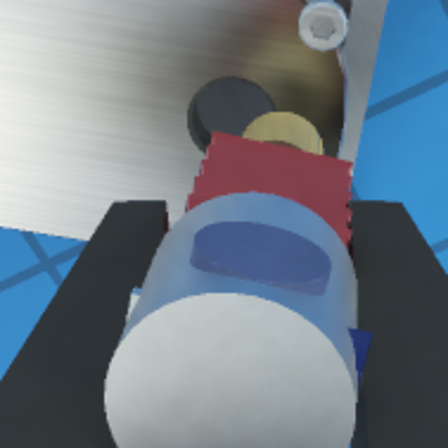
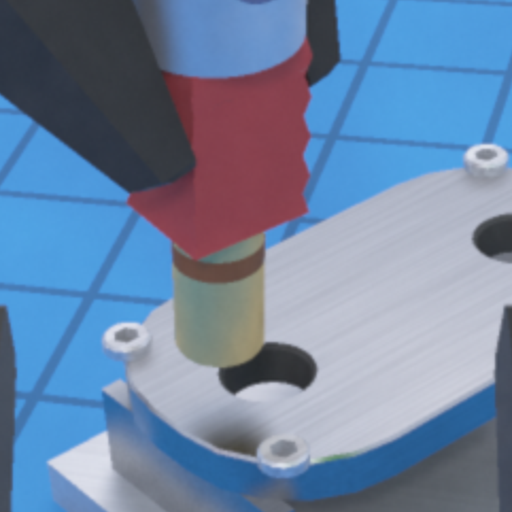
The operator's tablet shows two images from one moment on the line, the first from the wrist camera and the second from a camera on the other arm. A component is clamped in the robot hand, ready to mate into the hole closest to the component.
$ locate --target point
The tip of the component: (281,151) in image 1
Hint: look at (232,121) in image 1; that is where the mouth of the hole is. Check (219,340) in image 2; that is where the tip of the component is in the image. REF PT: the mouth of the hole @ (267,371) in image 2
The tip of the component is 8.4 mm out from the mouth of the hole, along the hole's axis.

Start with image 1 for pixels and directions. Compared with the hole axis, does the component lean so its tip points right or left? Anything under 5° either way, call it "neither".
neither
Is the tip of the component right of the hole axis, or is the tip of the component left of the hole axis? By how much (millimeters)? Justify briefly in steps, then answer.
Tip at (281,151), hole at (232,121)
Gap along the axis ≈ 8.4 mm
Pushed straight in, it lands at (284,128)
Its miss has a component of 52.2 px right
Scale that way ≈ 7.42 px/mm
Offset = 52.2 / 7.42 = 7.0 mm
=> 7.0 mm right
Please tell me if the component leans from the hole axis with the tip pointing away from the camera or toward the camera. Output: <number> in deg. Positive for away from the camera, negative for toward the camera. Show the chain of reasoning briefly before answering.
Tip at (281,151)
50 mm back along its center line: (245,326)
If it were straight, that would be at (251,361)
The difference has a component of 31.6 px toward the camera
At about 9.6 px/mm, that's 31.6 / 9.6 = 3.3 mm
Its back end leans asin(3.3 / 50) = 4° that way, so its tip points away from the camera
=> 4
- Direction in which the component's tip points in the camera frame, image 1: [0.09, -0.41, 0.91]
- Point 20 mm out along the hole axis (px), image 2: (258,236)
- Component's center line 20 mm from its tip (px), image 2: (217,202)
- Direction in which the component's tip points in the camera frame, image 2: [0.01, 0.76, 0.65]
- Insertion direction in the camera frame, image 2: [0.07, 0.78, 0.62]
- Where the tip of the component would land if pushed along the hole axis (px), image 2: (224,395)
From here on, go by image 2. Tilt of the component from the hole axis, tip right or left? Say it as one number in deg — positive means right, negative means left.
-3
